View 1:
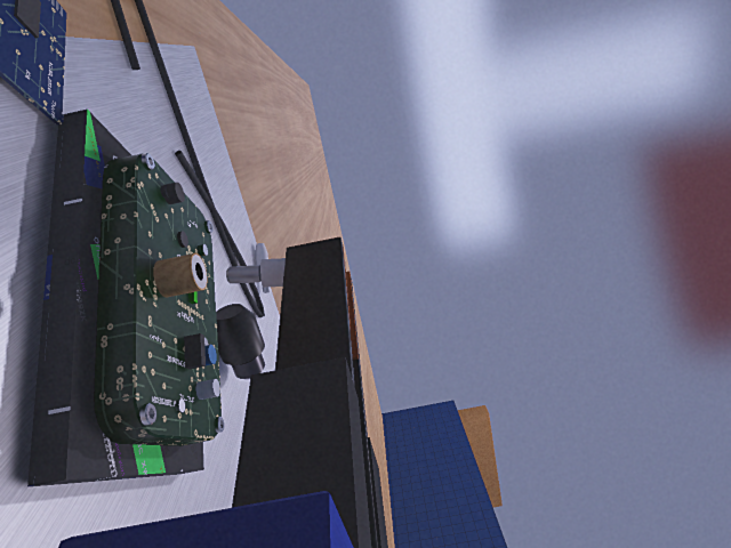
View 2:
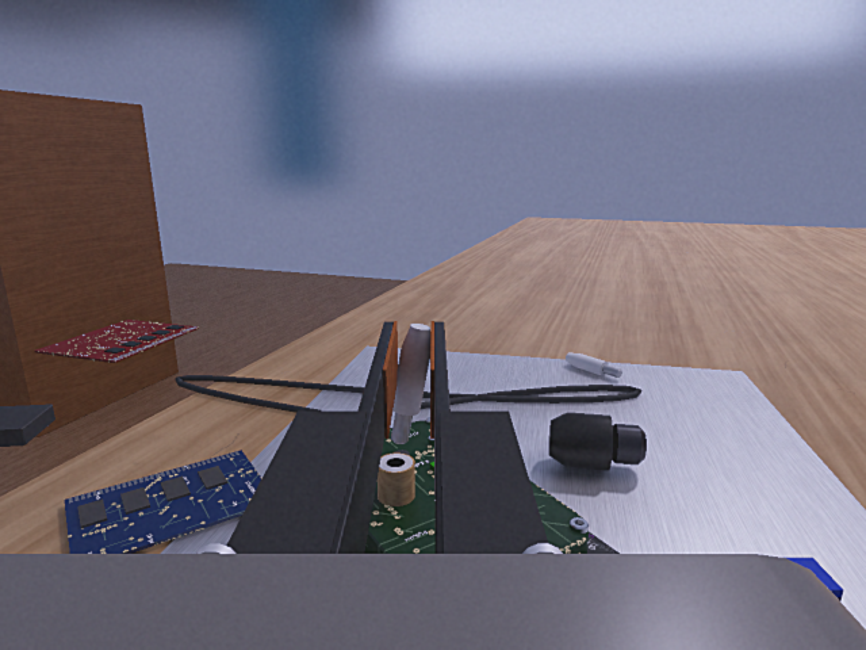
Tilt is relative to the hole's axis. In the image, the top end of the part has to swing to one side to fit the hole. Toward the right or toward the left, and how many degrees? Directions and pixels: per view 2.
Toward the left, 11°
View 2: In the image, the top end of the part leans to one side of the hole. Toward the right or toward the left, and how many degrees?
Toward the right, 11°
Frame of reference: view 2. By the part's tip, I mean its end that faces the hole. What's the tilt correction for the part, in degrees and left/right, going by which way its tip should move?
11° right
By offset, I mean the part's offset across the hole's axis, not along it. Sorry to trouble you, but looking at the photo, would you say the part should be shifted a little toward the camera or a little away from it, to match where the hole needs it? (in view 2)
away
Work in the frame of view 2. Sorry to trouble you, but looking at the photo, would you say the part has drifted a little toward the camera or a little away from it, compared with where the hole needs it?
toward
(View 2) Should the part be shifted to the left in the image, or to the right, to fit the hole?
It should be shifted to the left.
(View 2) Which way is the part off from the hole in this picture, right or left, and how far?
Right, 1.2 mm
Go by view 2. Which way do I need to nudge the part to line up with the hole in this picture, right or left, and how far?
Left, 1.2 mm
